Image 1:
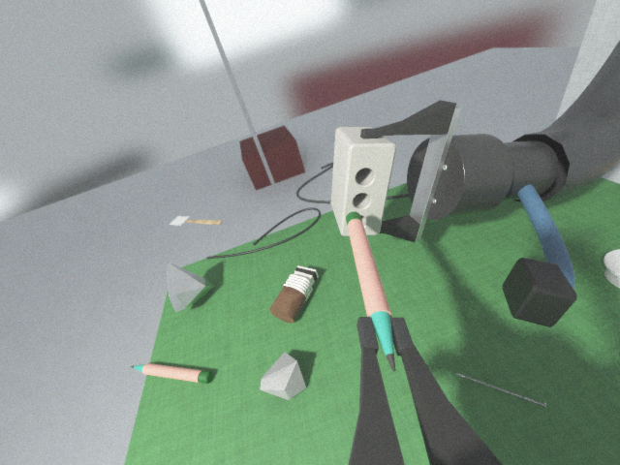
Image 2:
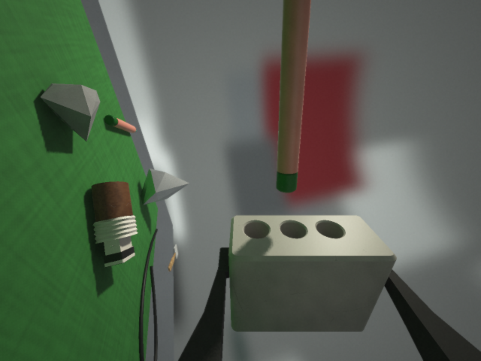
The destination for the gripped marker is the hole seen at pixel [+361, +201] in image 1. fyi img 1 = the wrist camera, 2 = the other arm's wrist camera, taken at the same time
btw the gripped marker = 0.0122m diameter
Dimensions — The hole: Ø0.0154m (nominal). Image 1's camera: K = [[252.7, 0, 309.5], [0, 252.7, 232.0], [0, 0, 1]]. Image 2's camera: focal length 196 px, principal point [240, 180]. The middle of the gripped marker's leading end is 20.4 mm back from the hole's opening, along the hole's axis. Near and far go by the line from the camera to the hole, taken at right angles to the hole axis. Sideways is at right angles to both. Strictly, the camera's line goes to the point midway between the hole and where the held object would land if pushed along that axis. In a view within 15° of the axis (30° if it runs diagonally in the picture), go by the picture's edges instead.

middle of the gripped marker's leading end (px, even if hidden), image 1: [353, 217]
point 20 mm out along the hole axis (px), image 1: [367, 212]
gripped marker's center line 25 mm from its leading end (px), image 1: [357, 235]
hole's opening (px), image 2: [293, 228]
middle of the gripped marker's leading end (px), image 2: [286, 189]
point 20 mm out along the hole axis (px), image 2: [297, 200]
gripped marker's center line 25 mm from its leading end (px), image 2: [288, 148]
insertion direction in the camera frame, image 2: [0.00, 0.90, 0.43]
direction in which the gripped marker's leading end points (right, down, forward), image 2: [0.03, 0.93, 0.36]
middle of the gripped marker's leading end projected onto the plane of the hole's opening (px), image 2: [283, 216]
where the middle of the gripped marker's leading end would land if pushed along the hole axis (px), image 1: [347, 205]
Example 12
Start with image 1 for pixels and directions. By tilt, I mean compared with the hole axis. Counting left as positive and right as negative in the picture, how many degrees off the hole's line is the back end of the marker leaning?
5°
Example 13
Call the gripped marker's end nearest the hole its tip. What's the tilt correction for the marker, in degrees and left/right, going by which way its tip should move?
5° left
